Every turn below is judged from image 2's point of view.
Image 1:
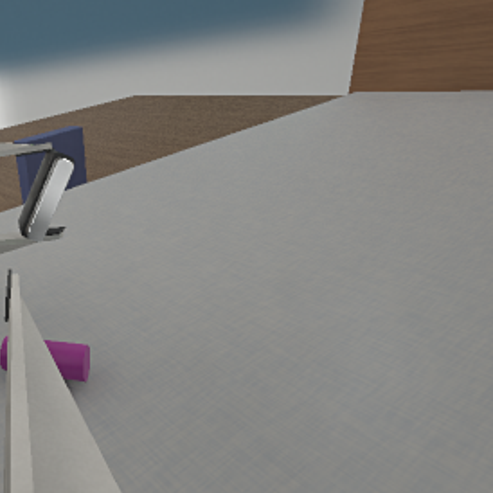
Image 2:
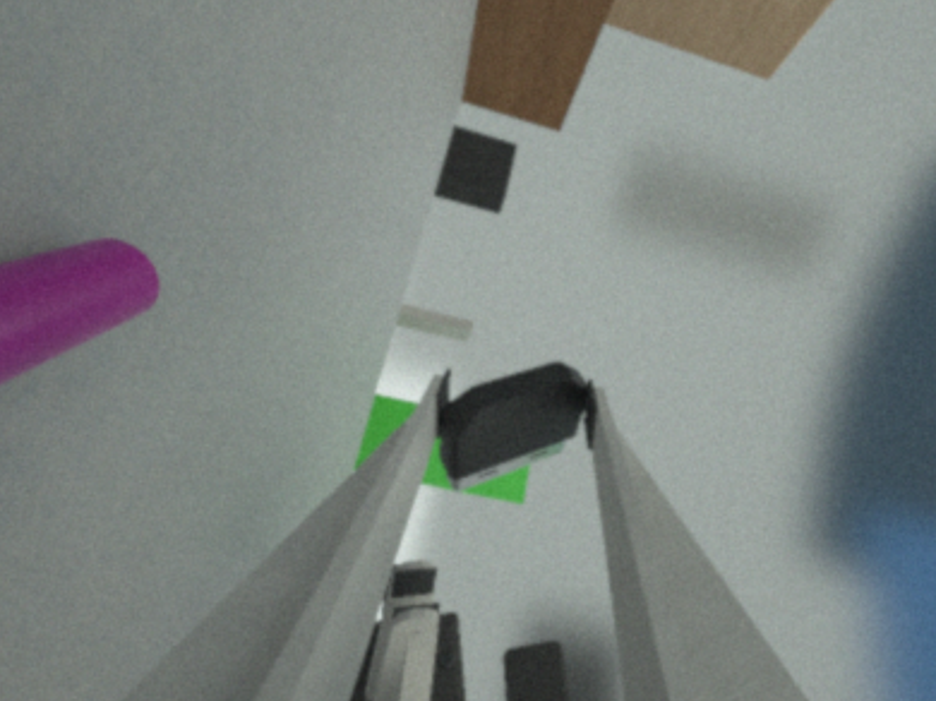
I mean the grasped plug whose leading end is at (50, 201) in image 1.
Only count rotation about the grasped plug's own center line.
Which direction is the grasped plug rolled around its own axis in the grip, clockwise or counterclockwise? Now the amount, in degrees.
30.6° counterclockwise
